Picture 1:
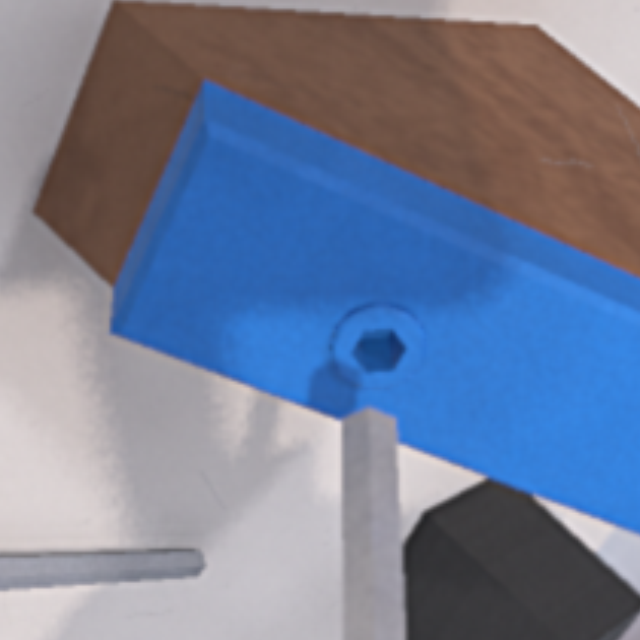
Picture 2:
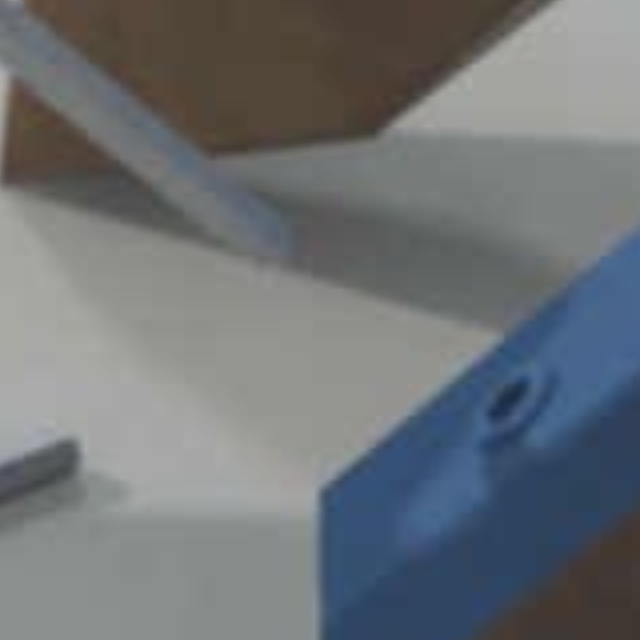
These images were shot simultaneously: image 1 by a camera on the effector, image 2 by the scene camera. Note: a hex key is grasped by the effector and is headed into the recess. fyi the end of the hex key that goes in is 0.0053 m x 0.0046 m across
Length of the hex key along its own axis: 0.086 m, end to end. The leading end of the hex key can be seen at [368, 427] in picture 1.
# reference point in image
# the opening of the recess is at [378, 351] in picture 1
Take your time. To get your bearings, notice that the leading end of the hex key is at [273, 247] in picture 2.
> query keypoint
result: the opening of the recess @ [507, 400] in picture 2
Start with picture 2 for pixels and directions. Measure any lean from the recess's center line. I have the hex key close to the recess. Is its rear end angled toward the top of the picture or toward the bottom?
Bottom
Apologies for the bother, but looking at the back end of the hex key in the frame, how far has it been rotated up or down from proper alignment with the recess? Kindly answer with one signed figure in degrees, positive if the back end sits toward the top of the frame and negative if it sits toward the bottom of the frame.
-3°
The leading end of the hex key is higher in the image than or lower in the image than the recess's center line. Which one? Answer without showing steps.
lower
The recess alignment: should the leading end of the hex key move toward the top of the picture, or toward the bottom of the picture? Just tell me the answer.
up
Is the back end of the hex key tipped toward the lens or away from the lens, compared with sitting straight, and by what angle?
Toward the lens, 9°
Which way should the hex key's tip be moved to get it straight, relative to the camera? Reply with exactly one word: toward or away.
toward
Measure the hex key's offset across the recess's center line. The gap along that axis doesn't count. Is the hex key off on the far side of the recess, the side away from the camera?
Yes
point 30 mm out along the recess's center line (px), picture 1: [409, 546]
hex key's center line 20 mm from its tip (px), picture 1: [373, 615]
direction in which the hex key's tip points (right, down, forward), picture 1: [0.00, -0.79, 0.61]
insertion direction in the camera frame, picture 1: [-0.06, -0.69, 0.73]
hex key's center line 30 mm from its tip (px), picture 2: [28, 51]
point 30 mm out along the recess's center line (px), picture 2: [262, 181]
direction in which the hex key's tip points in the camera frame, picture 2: [0.67, 0.56, 0.49]
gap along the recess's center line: 22.8 mm
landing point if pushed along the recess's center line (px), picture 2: [457, 410]
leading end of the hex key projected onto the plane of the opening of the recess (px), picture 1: [349, 288]
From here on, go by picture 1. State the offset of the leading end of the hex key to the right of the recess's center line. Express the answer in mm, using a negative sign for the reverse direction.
-1.9
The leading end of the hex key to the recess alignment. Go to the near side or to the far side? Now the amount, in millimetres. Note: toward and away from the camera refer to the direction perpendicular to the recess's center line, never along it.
far side, 7.3 mm
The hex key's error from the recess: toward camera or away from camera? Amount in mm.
Toward camera, 7.3 mm.
